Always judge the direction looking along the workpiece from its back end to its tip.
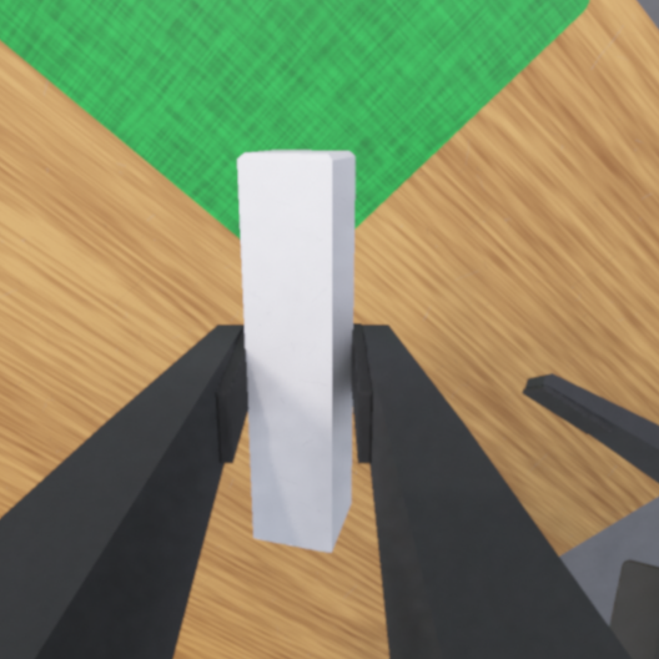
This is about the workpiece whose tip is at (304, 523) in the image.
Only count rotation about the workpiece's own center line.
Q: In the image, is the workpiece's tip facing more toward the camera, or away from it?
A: Away

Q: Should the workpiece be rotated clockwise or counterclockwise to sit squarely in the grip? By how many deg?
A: Counterclockwise, 15°

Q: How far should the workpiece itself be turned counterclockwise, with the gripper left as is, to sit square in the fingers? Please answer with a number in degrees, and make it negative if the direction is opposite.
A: +15
